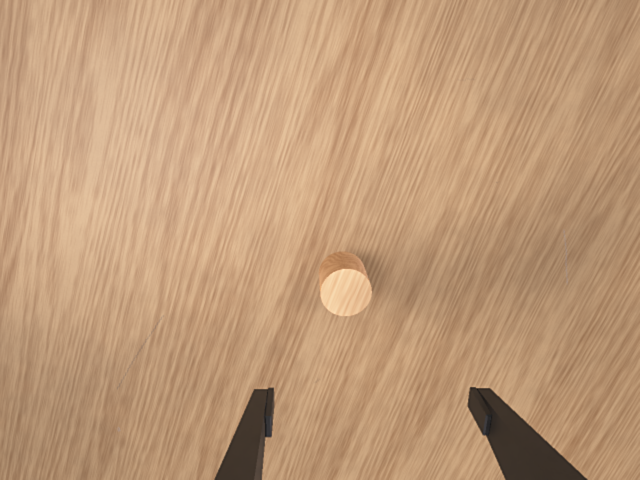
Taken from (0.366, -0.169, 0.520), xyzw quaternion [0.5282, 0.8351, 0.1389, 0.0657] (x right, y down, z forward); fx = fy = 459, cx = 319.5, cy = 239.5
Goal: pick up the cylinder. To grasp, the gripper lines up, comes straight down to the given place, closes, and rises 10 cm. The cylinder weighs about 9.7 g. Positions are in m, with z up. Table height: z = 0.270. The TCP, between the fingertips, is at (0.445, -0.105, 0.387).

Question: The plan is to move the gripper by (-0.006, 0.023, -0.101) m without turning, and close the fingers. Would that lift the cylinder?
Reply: No.

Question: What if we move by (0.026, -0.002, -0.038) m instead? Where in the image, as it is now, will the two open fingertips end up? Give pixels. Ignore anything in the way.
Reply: (252, 386) and (405, 385)

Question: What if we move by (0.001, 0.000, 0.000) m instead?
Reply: (272, 400) and (465, 399)
